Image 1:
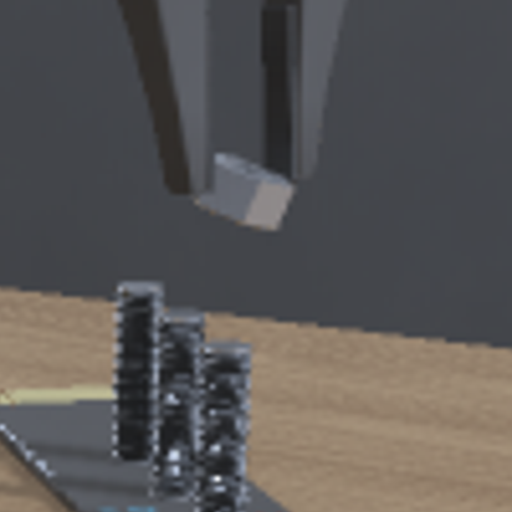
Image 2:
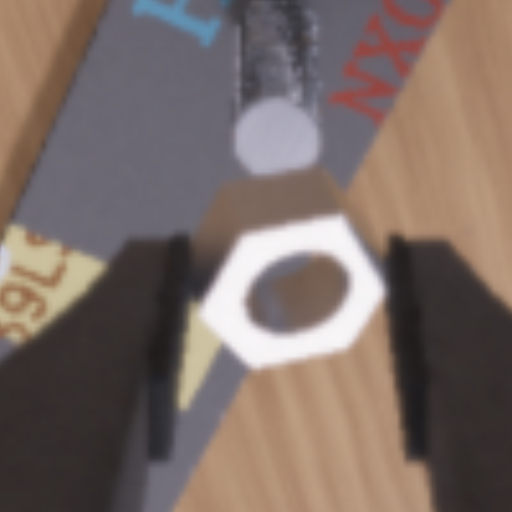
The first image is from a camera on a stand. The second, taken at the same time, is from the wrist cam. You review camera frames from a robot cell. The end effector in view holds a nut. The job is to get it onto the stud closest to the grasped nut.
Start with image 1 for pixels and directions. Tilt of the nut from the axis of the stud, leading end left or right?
left
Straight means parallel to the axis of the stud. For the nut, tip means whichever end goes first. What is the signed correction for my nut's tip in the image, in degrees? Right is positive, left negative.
21°
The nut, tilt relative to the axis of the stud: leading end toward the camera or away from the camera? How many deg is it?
0°
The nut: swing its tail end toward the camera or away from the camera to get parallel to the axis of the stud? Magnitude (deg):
0°
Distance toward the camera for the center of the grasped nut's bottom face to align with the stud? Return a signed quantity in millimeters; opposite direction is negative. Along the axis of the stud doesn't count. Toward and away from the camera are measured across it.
0.2
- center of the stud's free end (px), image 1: (226, 345)
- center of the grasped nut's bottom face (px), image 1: (229, 211)
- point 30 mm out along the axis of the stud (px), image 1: (233, 144)
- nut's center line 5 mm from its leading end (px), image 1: (243, 180)
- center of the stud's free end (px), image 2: (276, 139)
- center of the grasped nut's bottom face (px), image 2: (274, 236)
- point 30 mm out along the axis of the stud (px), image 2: (273, 300)
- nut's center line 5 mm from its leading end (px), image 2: (291, 278)
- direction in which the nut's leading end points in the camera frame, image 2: [-0.25, -0.65, 0.72]
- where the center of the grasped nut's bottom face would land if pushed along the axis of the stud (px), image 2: (275, 137)
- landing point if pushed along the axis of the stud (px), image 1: (224, 345)
